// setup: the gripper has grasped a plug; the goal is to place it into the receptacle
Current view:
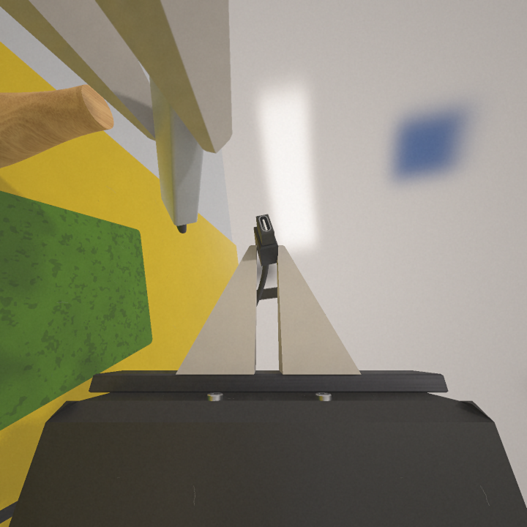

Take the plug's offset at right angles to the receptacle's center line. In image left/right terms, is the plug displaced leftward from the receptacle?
Yes
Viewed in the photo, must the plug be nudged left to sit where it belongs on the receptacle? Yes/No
No
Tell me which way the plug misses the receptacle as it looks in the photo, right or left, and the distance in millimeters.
Left, 32.4 millimeters
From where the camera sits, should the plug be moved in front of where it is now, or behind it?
behind
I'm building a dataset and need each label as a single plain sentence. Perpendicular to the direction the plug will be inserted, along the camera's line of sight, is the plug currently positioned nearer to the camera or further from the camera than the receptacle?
It is positioned nearer to the camera.
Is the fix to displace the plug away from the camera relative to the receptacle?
Yes
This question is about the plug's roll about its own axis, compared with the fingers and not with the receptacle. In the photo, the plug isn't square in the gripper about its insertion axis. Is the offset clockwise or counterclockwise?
Clockwise
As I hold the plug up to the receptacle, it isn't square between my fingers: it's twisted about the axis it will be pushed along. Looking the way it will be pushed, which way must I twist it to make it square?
Counterclockwise
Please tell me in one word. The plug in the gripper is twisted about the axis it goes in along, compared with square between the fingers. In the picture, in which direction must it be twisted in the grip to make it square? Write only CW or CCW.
CCW
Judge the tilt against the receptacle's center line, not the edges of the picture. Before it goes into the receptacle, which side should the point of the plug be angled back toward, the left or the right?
It should be angled back toward the right.
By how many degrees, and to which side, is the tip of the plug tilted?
20° to the left
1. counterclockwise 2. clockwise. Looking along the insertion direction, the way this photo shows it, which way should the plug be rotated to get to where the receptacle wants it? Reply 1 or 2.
2
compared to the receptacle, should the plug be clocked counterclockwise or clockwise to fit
clockwise
